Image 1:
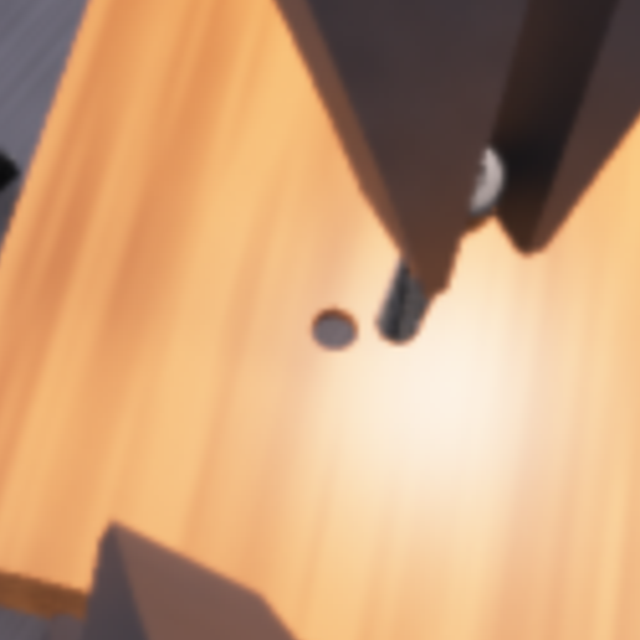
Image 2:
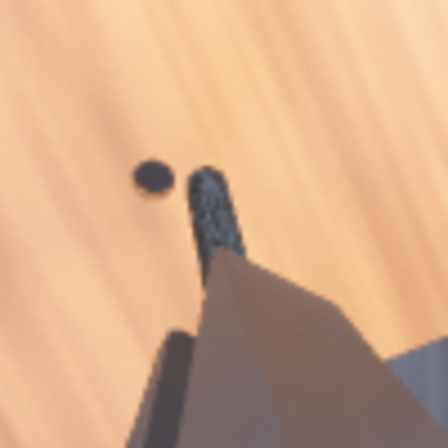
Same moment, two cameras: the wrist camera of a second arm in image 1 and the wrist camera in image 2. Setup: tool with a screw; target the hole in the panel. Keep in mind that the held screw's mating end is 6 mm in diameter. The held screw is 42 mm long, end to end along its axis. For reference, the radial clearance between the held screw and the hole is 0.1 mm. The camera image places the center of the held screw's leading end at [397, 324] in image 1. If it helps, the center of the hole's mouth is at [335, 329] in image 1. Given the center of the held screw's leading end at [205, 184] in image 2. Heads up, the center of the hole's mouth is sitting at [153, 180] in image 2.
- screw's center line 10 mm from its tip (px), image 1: [410, 293]
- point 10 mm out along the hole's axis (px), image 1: [339, 293]
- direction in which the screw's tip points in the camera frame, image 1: [-0.02, 0.43, 0.90]
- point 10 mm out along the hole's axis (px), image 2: [150, 211]
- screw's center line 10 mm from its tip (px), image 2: [213, 220]
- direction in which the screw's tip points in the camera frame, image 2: [-0.15, -0.31, 0.94]
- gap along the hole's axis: 6.8 mm
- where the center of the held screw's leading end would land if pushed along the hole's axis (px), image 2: [205, 164]
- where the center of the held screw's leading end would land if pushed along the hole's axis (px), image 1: [392, 347]
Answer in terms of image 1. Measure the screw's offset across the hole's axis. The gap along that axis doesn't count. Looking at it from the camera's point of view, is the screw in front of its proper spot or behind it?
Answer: front
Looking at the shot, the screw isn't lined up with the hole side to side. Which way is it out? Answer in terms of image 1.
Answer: Right
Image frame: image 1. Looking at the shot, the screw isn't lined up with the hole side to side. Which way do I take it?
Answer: Left
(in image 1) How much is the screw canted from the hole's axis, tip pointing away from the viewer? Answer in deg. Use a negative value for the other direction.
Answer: 4.8
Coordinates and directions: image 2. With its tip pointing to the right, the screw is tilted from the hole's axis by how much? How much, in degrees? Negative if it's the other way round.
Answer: -6.0
